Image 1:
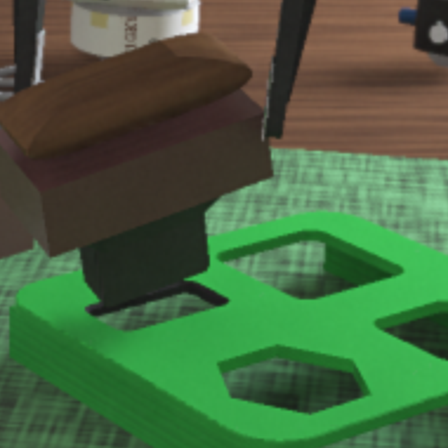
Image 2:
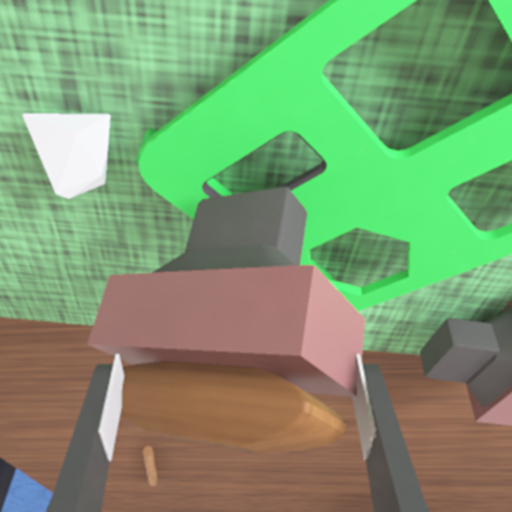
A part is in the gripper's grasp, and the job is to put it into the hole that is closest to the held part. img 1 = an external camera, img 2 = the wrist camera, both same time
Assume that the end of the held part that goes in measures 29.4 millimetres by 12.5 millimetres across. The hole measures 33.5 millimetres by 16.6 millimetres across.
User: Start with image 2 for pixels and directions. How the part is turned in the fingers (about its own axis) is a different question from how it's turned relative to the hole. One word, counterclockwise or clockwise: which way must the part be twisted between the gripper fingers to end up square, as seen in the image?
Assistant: clockwise
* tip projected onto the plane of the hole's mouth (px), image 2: (253, 183)
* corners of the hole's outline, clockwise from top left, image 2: (201, 187), (291, 130), (327, 167), (238, 217)
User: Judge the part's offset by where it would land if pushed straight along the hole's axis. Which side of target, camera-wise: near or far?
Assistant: Far.
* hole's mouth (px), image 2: (262, 177)
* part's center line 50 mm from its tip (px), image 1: (124, 105)
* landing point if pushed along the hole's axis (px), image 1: (146, 308)
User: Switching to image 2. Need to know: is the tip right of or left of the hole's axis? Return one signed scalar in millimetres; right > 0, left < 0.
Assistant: -2.5
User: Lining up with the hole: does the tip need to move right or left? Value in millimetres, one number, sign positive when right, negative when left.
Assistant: 2.5
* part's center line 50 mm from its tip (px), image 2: (213, 390)
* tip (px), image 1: (147, 277)
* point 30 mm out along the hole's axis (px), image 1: (162, 192)
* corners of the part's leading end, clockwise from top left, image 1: (86, 284), (187, 247), (209, 270), (106, 308)
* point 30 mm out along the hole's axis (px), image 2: (258, 260)
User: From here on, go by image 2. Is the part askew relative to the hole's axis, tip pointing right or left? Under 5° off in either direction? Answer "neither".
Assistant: right
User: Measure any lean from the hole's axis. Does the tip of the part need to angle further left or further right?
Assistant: Further left
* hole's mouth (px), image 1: (157, 304)
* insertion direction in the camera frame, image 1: [0.00, 0.92, 0.39]
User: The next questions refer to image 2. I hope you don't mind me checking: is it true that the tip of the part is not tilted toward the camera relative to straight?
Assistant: No
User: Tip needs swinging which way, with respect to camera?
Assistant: Away from the camera.
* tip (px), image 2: (252, 204)
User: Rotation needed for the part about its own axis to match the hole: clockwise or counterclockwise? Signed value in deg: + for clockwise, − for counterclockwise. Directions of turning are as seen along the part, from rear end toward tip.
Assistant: -13
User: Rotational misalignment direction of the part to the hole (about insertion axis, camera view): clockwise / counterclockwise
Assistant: clockwise
